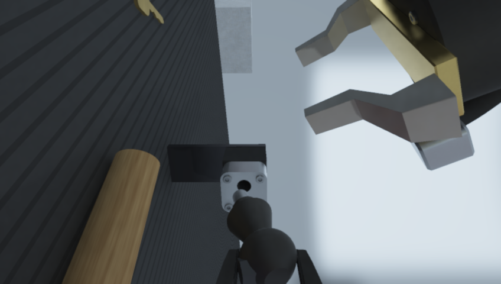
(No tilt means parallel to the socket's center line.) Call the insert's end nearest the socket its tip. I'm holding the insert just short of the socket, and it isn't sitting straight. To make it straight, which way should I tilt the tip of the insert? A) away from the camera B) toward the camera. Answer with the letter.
B

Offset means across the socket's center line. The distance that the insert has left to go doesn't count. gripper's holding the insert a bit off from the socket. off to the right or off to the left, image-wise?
to the left

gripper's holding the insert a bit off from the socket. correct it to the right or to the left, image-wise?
to the right

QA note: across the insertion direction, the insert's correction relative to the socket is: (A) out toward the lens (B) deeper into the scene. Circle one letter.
B

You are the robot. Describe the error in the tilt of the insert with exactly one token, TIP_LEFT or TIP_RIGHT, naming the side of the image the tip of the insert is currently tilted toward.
TIP_LEFT
